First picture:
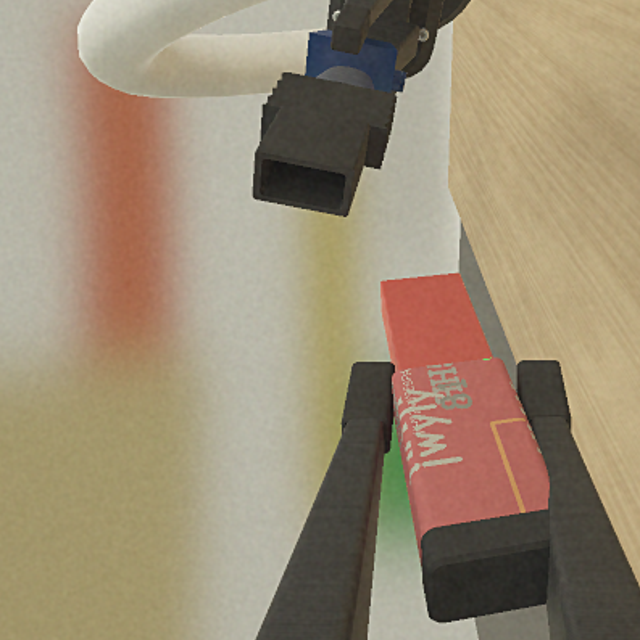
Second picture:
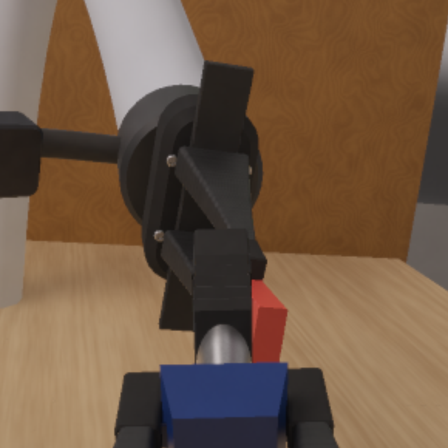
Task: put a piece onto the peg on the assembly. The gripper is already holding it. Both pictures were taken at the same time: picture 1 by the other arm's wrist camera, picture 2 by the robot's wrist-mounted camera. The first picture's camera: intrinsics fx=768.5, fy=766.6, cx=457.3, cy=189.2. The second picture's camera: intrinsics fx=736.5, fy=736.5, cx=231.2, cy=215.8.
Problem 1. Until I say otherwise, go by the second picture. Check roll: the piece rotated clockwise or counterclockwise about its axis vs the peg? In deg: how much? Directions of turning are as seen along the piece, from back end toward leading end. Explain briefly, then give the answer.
Across its leading end, its midline runs from (195, 268) to (247, 267)
Matched to the peg, that would run from (195, 263) to (247, 271)
So it's rolled about 11° counterclockwise
Answer: counterclockwise, 11 degrees
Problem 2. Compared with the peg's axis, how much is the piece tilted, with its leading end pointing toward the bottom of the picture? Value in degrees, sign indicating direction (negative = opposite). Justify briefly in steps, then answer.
Leading end at (221, 267)
50 mm back along its center line: (224, 401)
If it were straight, that would be at (277, 342)
The difference has a component of 59.2 px toward the bottom of the picture
At about 5.24 px/mm, that's 59.2 / 5.24 = 11.3 mm
Its back end leans asin(11.3 / 50) = 13° that way, so its leading end points toward the top of the picture
Answer: -13
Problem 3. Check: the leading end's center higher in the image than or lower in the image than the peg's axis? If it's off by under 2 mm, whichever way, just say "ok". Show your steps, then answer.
Leading end at (221, 267), peg at (268, 336)
Gap along the axis ≈ 16.2 mm
Pushed straight on, it lands at (209, 251)
Its miss has a component of 89.5 px toward the top of the picture
Scale that way ≈ 3.56 px/mm
Offset = 89.5 / 3.56 = 25.1 mm
Answer: higher
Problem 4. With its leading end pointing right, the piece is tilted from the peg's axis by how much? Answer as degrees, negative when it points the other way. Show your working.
Leading end at (221, 267)
50 mm back along its center line: (224, 401)
If it were straight, that would be at (277, 342)
The difference has a component of 49.8 px left
At about 5.47 px/mm, that's 49.8 / 5.47 = 9.1 mm
Its back end leans asin(9.1 / 50) = 10° that way, so its leading end points right
Answer: 10
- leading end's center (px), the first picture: (302, 184)
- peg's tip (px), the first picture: (421, 294)
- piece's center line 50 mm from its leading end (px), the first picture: (345, 85)
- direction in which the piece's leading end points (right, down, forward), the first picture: [-0.06, 0.53, -0.84]
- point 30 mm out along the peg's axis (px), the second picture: (301, 382)
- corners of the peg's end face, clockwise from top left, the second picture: (258, 306), (288, 309), (278, 366), (249, 364)
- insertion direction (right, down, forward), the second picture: [-0.21, -0.20, 0.96]
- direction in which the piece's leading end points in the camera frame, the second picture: [-0.02, -0.42, 0.91]
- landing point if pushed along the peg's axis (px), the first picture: (303, 217)
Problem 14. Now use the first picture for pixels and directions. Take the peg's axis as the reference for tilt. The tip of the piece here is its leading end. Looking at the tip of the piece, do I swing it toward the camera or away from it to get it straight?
Toward
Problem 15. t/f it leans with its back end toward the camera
true
